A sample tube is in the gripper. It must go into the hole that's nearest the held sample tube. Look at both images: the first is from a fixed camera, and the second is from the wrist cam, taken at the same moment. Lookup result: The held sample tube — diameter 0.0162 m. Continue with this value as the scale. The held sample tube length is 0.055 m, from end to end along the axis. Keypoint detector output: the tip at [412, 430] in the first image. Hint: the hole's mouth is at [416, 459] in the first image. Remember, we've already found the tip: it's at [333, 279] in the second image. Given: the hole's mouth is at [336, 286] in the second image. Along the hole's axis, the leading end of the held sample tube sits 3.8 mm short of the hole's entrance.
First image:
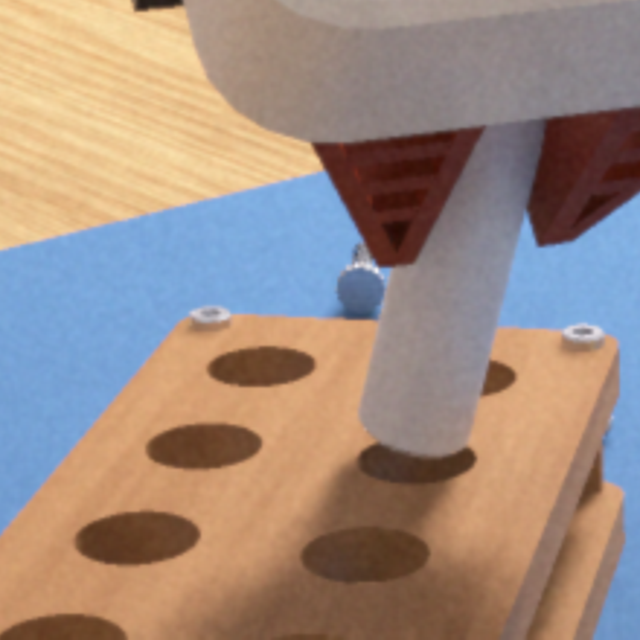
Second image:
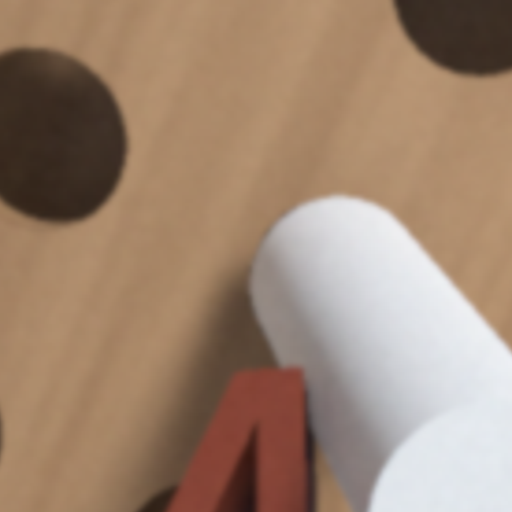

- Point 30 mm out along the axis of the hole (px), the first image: [407, 254]
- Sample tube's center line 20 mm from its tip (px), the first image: [442, 303]
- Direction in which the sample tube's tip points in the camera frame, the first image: [-0.19, 0.94, 0.27]
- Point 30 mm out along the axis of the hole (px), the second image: [323, 337]
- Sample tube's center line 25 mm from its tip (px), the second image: [391, 366]
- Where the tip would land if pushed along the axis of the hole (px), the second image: [335, 274]
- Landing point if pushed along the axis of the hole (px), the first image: [413, 456]

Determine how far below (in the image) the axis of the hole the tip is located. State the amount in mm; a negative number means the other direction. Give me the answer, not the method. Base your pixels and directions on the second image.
-1.2

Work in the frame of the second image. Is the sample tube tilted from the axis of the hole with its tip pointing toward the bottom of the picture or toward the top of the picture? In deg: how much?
9 deg up

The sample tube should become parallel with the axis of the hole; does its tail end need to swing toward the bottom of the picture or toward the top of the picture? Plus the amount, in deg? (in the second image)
9 deg up

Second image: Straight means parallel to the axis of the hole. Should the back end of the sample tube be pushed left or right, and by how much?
Left, 13°

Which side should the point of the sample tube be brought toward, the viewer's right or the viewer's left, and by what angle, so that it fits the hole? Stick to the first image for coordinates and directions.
The viewer's right, 14°

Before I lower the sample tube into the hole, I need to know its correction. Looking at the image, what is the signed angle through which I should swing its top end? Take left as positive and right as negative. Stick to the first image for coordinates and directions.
14°
